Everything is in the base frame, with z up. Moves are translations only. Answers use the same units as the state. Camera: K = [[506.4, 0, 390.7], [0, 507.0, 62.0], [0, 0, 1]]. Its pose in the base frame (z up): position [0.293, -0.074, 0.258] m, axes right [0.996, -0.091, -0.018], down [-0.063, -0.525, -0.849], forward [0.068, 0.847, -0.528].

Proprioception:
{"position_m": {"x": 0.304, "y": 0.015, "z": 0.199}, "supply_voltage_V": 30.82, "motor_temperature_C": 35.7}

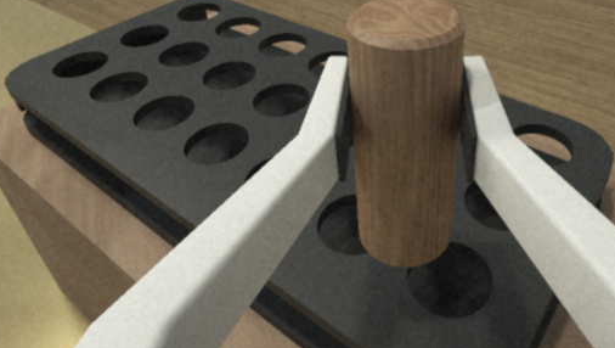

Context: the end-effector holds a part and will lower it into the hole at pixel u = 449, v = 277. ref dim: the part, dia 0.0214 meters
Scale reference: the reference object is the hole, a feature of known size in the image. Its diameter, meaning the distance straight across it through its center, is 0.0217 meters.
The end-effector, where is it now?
{"x": 0.304, "y": 0.015, "z": 0.199}
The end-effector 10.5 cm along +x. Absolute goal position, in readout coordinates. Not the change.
{"x": 0.409, "y": 0.015, "z": 0.199}
